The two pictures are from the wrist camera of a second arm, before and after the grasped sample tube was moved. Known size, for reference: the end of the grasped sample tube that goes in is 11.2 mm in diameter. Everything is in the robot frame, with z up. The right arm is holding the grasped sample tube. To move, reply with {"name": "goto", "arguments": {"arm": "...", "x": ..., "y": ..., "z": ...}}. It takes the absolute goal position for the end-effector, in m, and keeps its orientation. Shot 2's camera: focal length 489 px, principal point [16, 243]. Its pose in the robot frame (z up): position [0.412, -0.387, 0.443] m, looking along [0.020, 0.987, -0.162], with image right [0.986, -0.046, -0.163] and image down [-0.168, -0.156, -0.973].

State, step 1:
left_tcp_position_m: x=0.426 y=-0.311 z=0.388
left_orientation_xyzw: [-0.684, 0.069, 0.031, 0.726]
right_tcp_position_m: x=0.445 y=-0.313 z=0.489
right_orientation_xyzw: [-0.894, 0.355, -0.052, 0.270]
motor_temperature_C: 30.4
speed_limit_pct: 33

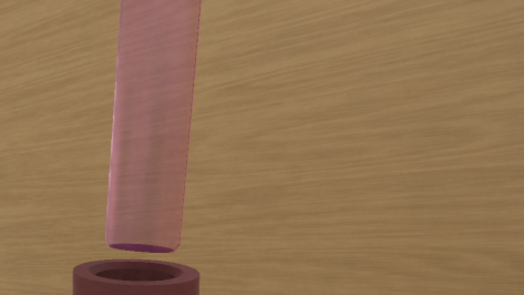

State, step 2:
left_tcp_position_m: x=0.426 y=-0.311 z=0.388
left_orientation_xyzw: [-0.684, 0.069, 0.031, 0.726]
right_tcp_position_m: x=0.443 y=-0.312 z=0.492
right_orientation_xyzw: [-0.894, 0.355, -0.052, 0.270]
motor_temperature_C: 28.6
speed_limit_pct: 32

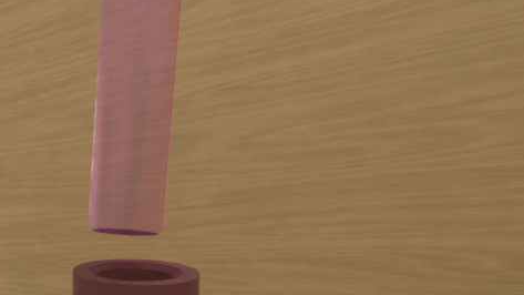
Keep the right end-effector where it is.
{"name": "goto", "arguments": {"arm": "right", "x": 0.443, "y": -0.312, "z": 0.492}}
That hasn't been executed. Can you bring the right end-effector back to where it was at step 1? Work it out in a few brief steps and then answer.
Now at x=0.443 y=-0.312 z=0.492
Move by x=0.002 y=-0.001 z=-0.003
x: 0.443 + 0.002 = 0.445
y: -0.312 - 0.001 = -0.313
z: 0.492 - 0.003 = 0.489
Final answer: {"name": "goto", "arguments": {"arm": "right", "x": 0.445, "y": -0.313, "z": 0.489}}
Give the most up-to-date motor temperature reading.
28.6 C
